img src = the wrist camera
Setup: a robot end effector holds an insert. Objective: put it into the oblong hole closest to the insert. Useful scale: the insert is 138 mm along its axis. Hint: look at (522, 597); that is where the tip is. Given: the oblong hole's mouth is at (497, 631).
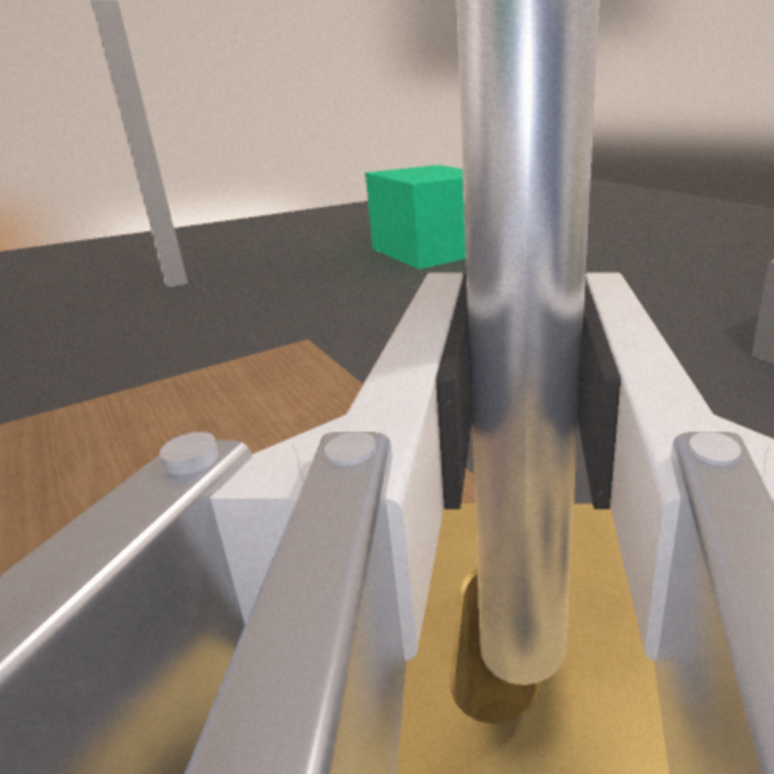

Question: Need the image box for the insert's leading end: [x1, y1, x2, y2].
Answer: [480, 533, 566, 683]

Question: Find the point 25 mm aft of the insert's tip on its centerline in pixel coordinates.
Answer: (523, 515)

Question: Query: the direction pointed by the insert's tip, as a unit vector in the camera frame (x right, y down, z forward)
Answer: [0.00, 0.92, 0.40]

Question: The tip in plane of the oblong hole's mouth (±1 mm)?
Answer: No

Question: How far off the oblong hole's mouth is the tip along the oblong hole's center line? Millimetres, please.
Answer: 13.4 mm

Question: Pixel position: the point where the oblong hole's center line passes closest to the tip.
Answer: (496, 592)

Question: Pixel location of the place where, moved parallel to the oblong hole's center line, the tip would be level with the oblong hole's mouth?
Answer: (522, 637)

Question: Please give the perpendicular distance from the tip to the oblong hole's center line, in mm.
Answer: 6.4
